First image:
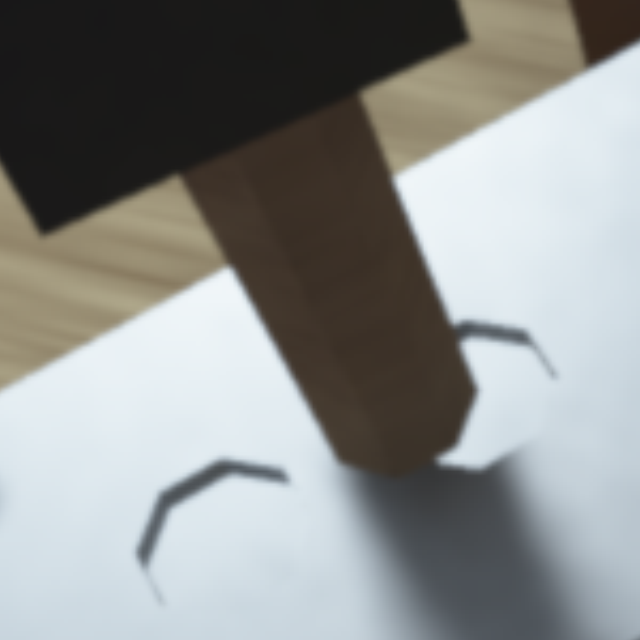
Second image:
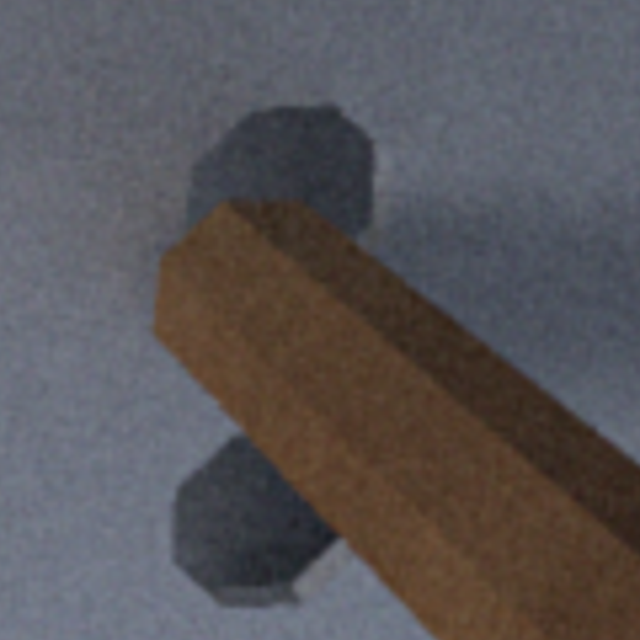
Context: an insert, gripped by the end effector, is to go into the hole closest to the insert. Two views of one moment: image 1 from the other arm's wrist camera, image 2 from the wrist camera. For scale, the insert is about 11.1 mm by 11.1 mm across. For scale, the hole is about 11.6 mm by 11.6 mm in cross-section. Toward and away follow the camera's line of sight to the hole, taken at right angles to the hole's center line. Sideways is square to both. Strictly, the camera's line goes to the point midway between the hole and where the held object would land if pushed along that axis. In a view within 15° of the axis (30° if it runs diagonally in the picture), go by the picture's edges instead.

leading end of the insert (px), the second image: (250, 293)
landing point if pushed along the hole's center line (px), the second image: (247, 289)

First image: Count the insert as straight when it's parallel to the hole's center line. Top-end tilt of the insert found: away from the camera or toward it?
The top end is tilted 5° toward the camera.

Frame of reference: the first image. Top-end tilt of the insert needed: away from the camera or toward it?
The top end needs tilting 5° away from the camera.
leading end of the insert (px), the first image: (396, 401)
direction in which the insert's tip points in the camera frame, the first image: [0.00, 0.50, 0.86]
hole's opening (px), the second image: (288, 205)
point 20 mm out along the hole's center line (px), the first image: (415, 251)
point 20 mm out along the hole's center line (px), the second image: (405, 322)
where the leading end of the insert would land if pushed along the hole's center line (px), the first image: (398, 405)
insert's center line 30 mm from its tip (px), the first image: (306, 213)
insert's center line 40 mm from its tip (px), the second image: (590, 608)
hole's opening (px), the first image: (471, 392)
